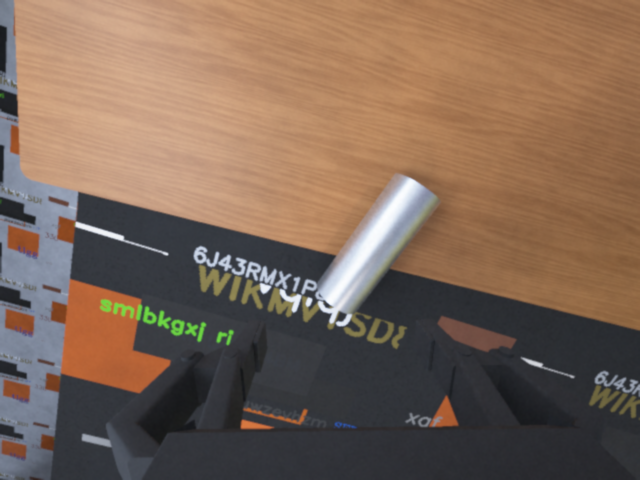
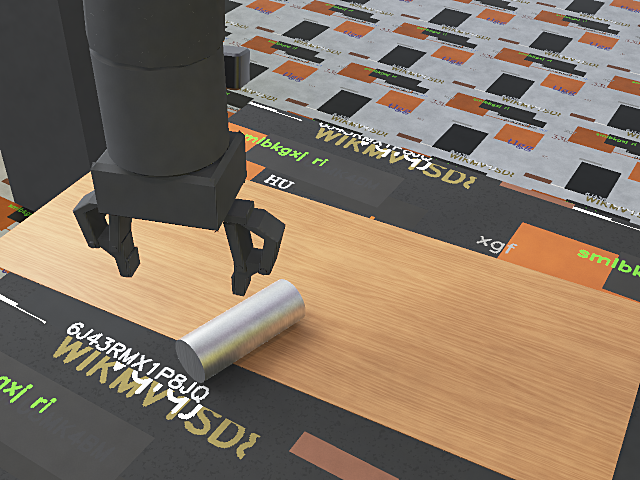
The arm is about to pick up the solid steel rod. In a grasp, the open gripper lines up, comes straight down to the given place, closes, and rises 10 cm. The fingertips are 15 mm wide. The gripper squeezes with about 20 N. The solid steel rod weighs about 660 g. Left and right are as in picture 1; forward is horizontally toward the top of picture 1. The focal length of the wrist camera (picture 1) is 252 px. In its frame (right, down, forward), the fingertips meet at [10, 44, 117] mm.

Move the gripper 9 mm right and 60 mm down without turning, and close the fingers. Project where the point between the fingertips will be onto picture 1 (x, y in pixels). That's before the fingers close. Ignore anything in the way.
[345, 281]

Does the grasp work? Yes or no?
No

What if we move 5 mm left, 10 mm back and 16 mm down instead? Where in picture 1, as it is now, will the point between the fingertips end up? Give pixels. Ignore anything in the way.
[328, 332]

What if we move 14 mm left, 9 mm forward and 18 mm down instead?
[311, 298]

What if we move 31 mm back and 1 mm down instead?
[339, 386]

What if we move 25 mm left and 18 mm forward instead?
[285, 300]

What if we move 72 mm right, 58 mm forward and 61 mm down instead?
[445, 197]

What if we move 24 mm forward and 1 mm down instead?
[341, 285]

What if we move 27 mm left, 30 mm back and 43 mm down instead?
[293, 333]
